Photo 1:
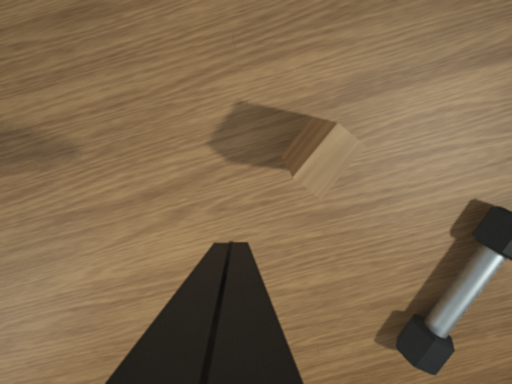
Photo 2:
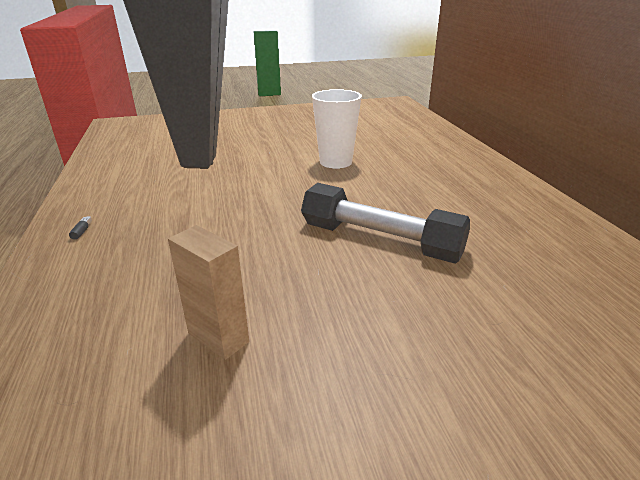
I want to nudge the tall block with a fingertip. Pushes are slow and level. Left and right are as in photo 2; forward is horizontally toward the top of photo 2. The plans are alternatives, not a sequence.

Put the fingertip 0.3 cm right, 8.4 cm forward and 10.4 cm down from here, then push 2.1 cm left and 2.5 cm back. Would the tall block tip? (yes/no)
yes

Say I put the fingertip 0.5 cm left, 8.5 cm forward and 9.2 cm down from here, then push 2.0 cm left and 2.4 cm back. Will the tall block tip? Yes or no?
Yes
